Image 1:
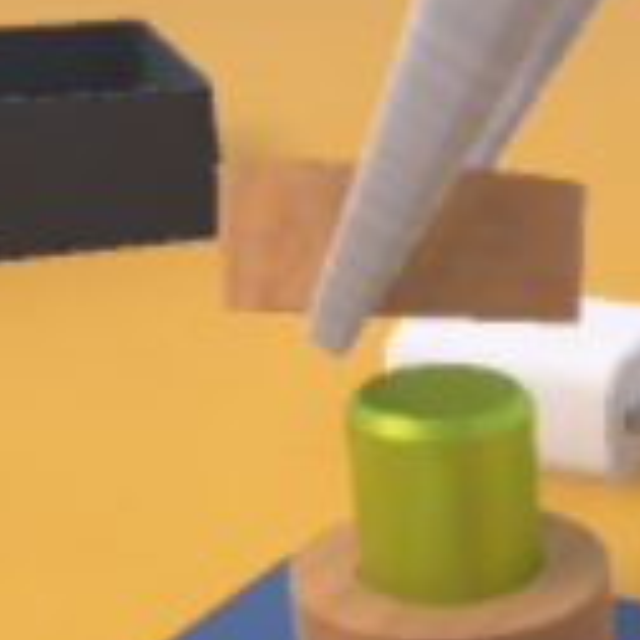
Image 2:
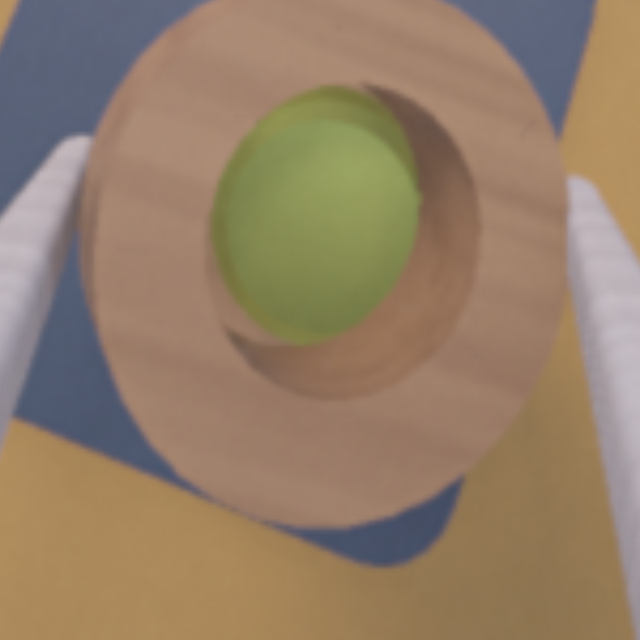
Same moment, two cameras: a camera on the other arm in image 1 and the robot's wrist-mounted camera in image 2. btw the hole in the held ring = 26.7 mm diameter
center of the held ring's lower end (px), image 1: (403, 316)
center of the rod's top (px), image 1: (439, 390)
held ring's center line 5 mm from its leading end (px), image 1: (404, 275)
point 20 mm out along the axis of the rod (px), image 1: (428, 234)
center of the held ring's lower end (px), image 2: (300, 204)
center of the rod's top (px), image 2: (323, 223)
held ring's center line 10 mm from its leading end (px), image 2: (327, 222)
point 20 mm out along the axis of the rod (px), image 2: (321, 260)
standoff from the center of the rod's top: 10.3 mm
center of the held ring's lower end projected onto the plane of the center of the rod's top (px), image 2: (303, 189)
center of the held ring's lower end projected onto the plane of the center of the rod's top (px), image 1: (410, 395)
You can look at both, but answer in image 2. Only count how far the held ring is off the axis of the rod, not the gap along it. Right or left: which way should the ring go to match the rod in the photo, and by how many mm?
Right, 2.3 mm
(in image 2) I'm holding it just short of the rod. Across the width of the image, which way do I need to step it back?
To the right.
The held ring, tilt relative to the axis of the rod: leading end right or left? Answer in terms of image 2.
left
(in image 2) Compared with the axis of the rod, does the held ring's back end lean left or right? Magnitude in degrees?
17° right
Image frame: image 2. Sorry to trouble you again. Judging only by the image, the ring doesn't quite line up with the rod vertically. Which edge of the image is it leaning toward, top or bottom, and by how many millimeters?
Top, 3.5 mm
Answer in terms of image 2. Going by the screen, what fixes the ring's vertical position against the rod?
Bring it lower
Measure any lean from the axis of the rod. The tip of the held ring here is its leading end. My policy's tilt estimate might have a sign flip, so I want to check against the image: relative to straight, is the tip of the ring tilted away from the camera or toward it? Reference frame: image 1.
The tip is tilted toward the camera.
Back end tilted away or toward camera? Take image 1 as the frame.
away
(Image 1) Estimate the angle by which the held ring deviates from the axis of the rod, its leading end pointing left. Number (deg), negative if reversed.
5
